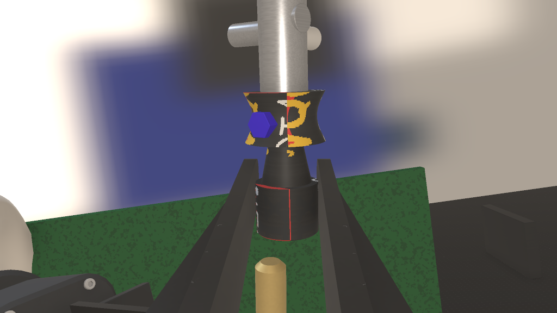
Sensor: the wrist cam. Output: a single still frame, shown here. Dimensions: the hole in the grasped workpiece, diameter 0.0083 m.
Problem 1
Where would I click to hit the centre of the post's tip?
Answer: x=270, y=261
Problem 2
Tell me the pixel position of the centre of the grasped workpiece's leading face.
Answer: x=287, y=230
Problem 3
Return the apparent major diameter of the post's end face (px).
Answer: 20
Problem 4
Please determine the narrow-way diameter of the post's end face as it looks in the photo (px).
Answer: 9
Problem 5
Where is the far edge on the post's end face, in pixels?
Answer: x=270, y=256
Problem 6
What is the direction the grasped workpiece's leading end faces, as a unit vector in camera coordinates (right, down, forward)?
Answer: [0.03, 0.98, 0.18]
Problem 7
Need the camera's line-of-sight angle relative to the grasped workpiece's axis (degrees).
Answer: 70
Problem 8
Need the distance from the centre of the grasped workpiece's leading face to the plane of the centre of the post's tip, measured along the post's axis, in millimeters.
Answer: 7.8
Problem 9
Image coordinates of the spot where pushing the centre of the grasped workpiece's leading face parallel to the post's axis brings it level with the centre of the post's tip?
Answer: x=287, y=260
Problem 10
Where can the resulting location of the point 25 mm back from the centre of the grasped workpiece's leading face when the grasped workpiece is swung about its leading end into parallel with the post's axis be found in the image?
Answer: x=287, y=128
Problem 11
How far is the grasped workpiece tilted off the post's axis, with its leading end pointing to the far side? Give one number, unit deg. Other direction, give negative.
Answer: -1
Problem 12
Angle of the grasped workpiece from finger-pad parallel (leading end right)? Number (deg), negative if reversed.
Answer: +1
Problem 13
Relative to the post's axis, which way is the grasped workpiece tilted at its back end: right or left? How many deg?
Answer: 1 deg left
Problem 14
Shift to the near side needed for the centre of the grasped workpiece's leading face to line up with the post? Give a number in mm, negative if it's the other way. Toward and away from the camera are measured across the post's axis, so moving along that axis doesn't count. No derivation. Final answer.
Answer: +0.6
